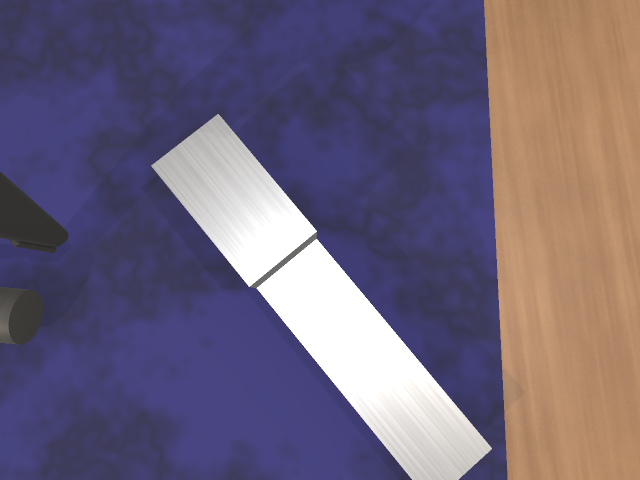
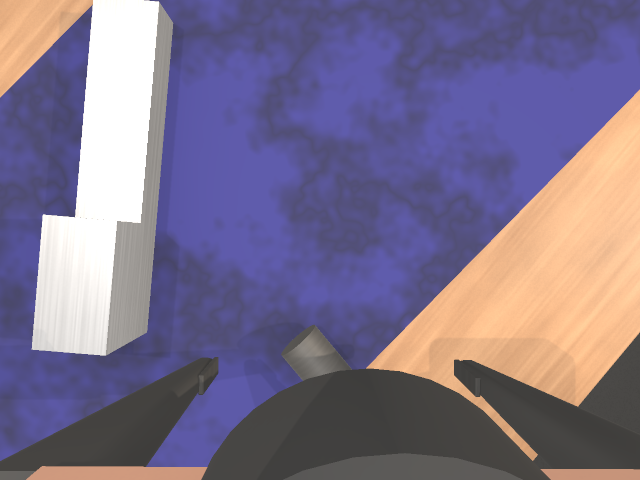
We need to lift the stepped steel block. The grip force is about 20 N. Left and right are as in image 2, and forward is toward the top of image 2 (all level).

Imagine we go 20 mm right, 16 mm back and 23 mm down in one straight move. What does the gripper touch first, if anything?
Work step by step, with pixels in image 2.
Path of the gripper's tip: (336, 366) to (375, 381)
Height above the table: 36 mm to 13 mm
Nothing is in the way.
Answer: Nothing
